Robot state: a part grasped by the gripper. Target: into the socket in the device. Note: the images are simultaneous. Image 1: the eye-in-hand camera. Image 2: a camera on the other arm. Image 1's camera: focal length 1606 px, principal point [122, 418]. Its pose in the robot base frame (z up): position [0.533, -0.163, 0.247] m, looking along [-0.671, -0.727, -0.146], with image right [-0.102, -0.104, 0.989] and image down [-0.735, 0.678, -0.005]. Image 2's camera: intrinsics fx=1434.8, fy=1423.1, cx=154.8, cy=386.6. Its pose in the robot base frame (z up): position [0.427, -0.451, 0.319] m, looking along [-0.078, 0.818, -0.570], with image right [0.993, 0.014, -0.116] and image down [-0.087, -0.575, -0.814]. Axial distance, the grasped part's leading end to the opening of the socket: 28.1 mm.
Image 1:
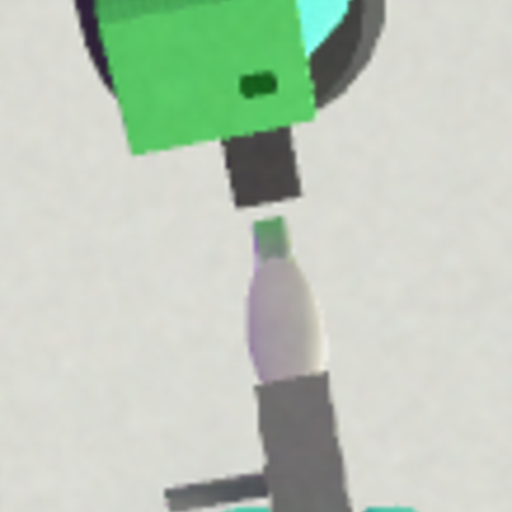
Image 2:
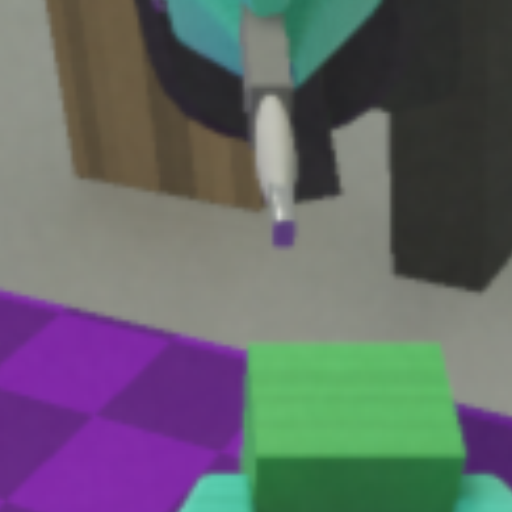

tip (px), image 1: [270, 228]
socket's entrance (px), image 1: [257, 84]
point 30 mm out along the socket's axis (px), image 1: [280, 231]
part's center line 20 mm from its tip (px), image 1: [287, 346]
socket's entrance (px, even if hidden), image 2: [311, 389]
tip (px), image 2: [284, 234]
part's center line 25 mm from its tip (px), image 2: [271, 120]
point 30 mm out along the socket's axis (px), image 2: [290, 217]
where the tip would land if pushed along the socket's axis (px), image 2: [302, 396]
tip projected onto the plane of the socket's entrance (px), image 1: [250, 92]
